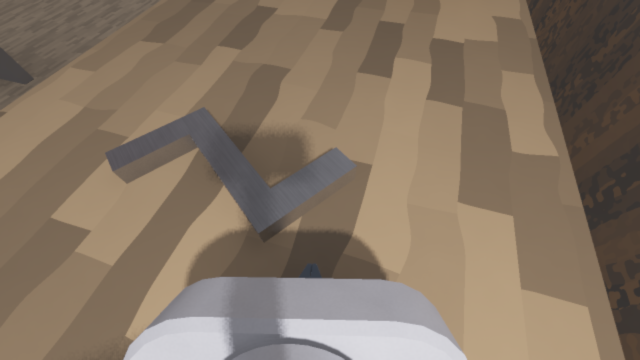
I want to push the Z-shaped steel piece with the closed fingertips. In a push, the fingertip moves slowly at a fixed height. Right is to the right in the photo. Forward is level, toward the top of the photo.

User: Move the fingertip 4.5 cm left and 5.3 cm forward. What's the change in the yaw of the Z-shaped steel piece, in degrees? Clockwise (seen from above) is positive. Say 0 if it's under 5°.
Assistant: 0

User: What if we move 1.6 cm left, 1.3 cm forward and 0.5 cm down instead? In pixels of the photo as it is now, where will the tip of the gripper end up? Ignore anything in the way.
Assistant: (288, 248)

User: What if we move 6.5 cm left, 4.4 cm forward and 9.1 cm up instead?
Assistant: (153, 104)

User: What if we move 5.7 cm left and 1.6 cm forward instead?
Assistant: (226, 242)

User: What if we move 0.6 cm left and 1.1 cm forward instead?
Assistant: (303, 248)
